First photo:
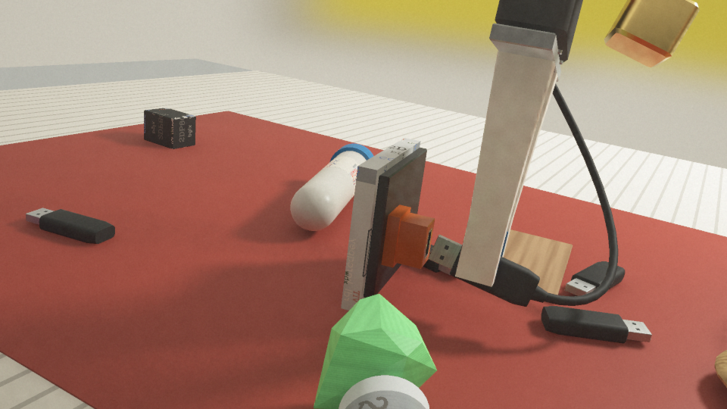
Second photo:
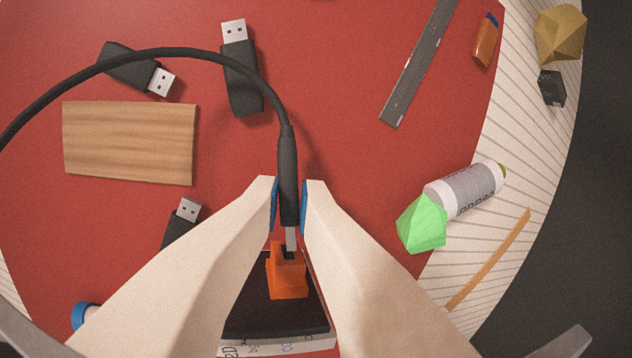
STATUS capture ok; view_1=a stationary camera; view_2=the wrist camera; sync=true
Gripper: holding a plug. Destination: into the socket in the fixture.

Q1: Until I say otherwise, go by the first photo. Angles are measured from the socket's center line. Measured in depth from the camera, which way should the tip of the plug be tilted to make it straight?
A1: Away from the camera
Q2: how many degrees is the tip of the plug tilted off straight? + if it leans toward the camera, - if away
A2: +10°
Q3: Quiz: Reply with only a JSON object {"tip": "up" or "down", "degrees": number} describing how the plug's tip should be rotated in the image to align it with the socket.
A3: {"tip": "down", "degrees": 11}
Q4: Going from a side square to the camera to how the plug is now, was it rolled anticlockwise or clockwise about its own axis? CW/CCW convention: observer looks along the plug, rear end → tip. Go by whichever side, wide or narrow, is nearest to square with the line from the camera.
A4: anticlockwise
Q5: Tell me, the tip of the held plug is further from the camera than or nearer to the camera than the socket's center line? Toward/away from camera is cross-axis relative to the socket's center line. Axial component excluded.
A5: nearer
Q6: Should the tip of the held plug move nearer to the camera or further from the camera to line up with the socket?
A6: further
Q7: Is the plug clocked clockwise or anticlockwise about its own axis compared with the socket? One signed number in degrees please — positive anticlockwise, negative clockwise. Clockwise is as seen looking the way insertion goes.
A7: -11
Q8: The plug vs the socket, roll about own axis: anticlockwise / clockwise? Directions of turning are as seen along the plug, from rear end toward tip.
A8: clockwise
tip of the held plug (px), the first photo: [433, 246]
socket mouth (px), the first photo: [428, 243]
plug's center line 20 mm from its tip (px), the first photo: [473, 264]
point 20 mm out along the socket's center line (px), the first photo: [470, 253]
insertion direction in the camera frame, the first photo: [-0.93, -0.22, 0.29]
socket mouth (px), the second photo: [287, 251]
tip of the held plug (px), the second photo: [291, 246]
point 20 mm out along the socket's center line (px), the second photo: [290, 214]
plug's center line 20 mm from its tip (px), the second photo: [289, 204]
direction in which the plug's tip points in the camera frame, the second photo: [0.03, 1.00, 0.09]
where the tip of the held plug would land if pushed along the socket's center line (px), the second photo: [291, 251]
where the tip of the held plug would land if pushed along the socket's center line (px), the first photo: [427, 244]
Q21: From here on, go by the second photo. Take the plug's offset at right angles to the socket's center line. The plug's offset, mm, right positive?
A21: 1.8 mm
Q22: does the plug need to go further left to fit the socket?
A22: yes
